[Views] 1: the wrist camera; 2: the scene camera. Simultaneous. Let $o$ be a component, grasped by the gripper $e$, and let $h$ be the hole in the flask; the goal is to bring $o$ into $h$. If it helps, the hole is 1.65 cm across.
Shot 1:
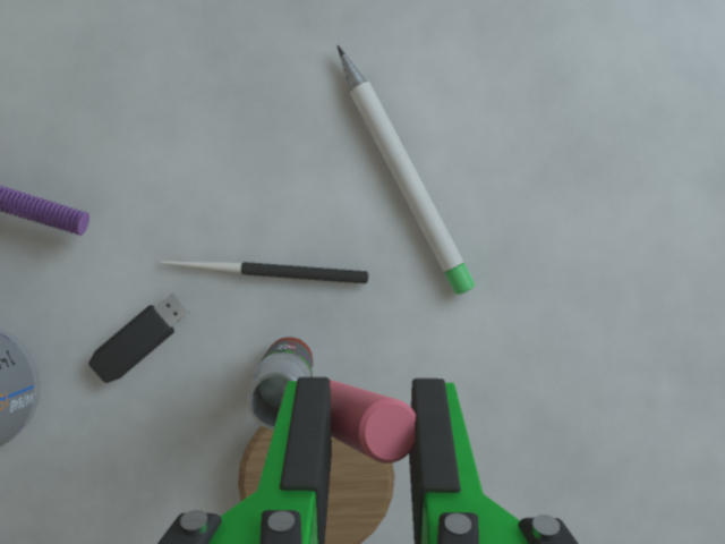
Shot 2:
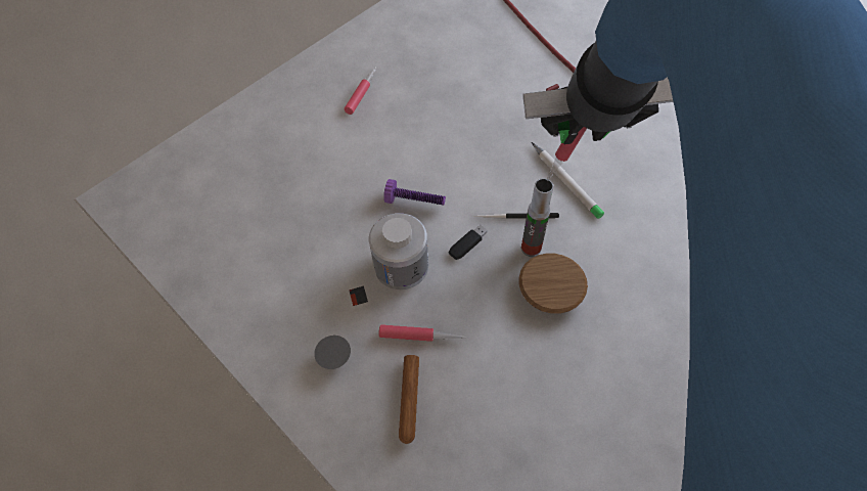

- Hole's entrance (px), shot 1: (276, 401)
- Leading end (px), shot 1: (286, 388)
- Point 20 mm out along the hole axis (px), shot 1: (272, 412)
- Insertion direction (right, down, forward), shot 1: [-0.07, 0.00, 1.00]
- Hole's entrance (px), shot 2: (544, 185)
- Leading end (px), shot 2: (547, 180)
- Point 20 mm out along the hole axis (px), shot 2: (546, 172)
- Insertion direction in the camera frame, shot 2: [0.02, 0.53, 0.85]
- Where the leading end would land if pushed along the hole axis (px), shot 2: (546, 181)
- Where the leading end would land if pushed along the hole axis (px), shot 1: (287, 387)

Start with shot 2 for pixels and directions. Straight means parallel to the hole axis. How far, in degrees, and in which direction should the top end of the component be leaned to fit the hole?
14° to the left

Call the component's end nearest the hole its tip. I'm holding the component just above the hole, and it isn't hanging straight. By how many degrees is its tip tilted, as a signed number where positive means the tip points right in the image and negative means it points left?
-14°

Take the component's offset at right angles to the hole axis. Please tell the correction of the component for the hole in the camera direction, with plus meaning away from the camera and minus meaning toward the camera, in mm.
-6 mm

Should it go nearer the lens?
Yes

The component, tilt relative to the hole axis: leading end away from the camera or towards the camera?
Towards

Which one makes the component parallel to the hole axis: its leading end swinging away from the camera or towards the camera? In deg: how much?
8 deg away

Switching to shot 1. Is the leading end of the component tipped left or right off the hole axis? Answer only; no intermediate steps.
Left
